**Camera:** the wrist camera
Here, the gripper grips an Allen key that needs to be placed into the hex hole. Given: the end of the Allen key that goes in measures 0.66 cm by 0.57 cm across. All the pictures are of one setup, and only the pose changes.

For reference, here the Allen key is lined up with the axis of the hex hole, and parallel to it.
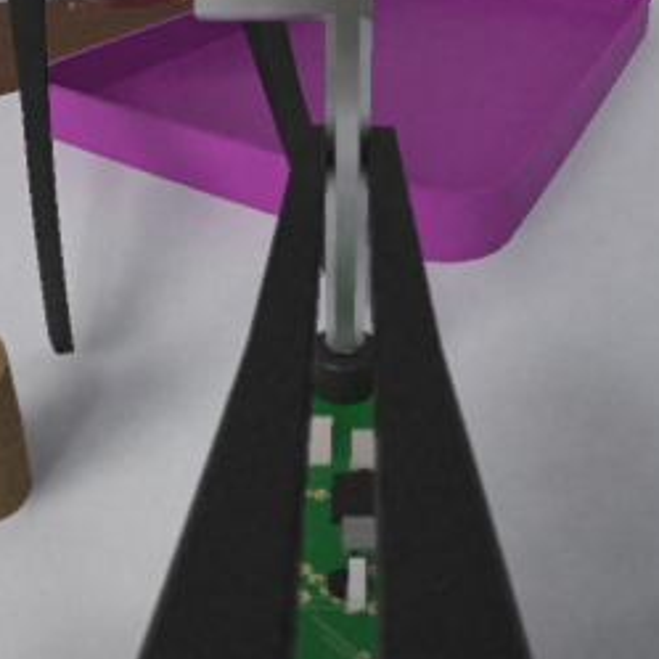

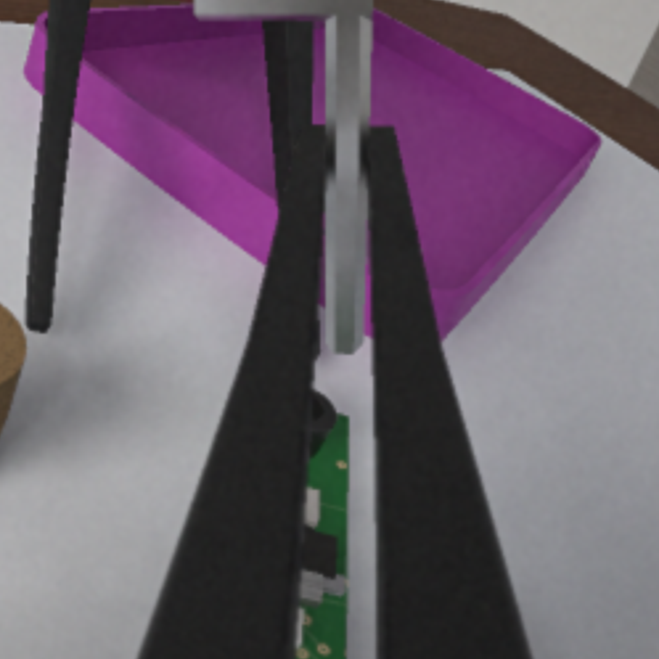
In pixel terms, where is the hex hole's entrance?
(307, 406)
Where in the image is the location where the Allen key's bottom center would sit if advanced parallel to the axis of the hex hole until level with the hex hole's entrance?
(307, 412)

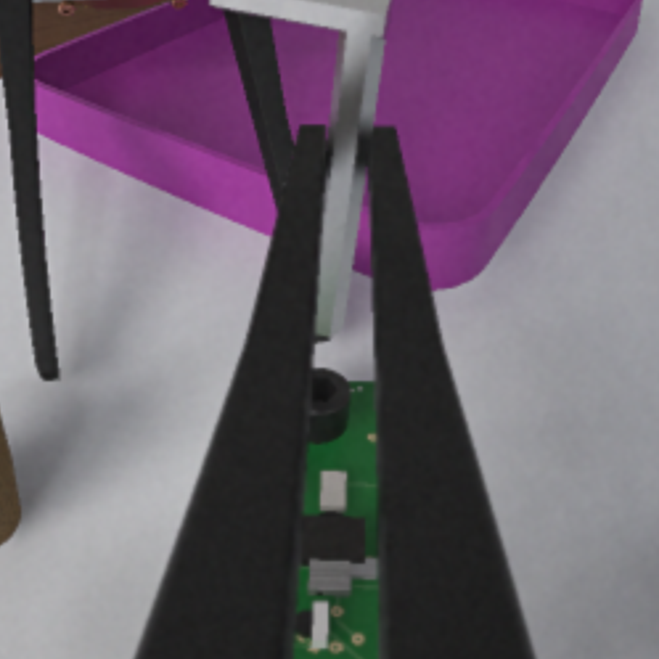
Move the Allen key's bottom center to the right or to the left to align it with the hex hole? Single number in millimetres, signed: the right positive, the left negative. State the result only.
-0.6
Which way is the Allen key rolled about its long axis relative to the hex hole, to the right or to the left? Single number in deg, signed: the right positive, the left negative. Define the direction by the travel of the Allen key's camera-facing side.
-13
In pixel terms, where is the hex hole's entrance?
(318, 388)
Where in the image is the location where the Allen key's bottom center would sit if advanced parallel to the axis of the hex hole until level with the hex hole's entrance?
(322, 366)

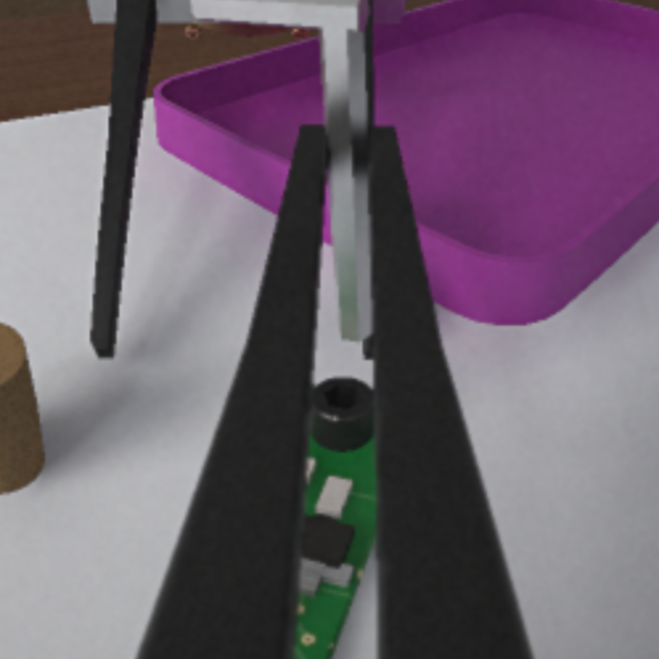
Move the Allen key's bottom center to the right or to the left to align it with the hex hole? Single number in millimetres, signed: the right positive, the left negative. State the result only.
-1.9
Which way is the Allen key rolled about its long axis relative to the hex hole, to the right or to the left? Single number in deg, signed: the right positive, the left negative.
-1
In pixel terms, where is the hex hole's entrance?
(342, 396)
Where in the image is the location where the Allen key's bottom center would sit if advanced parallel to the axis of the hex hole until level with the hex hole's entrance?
(353, 383)

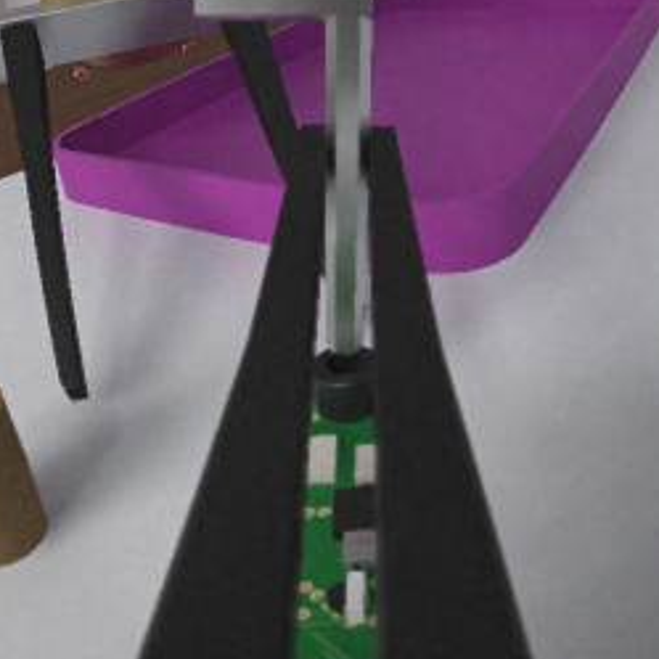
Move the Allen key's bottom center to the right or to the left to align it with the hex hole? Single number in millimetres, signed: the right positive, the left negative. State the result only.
-0.6
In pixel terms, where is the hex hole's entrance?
(343, 363)
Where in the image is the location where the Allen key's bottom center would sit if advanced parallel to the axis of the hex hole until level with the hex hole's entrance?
(345, 354)

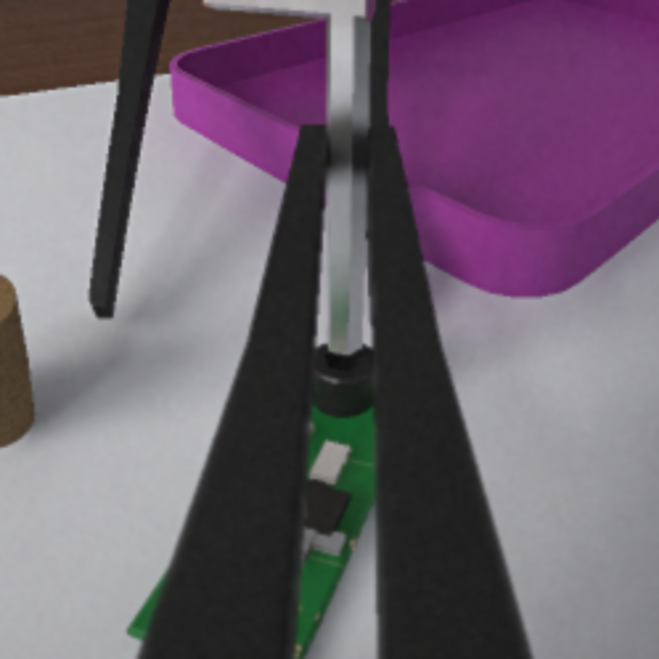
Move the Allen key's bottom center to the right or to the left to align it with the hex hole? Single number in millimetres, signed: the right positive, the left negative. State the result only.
0.0
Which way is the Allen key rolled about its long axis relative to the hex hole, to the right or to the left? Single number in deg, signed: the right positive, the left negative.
0
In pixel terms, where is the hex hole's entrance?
(343, 358)
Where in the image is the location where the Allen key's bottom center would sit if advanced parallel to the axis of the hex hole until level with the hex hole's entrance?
(343, 358)

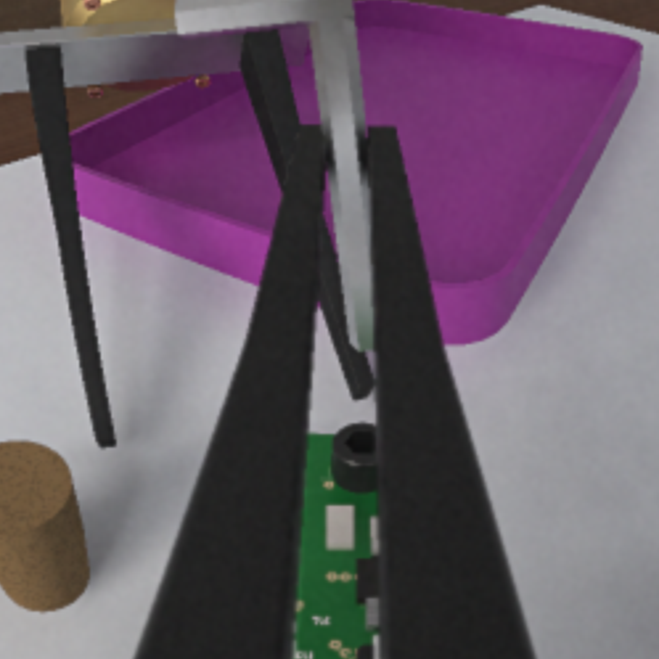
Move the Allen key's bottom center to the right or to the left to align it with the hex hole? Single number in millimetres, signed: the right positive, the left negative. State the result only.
-0.2
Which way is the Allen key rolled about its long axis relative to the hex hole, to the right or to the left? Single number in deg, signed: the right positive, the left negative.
-1
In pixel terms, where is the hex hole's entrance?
(362, 442)
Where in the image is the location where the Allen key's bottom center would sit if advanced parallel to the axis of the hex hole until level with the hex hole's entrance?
(363, 447)

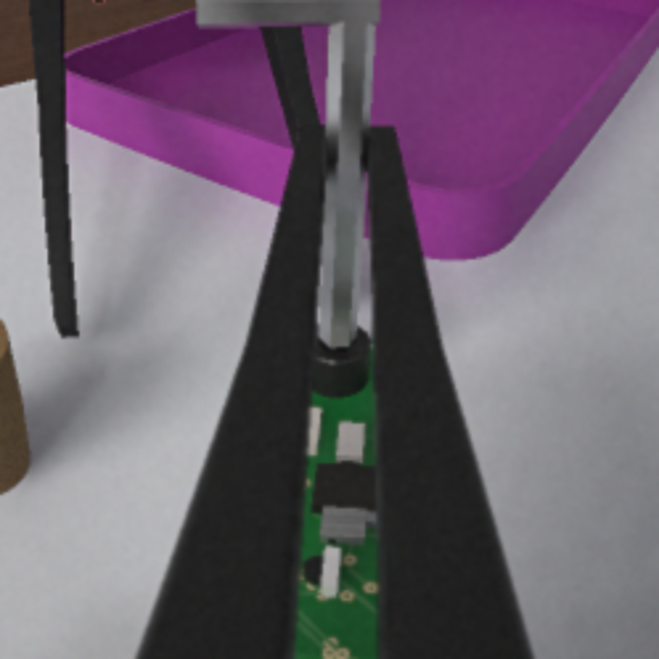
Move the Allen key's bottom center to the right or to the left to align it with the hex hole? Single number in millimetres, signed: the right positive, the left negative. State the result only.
-0.1
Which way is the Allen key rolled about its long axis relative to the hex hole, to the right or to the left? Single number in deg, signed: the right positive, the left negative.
10
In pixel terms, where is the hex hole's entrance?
(337, 340)
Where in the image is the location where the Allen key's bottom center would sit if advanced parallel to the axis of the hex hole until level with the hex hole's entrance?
(337, 344)
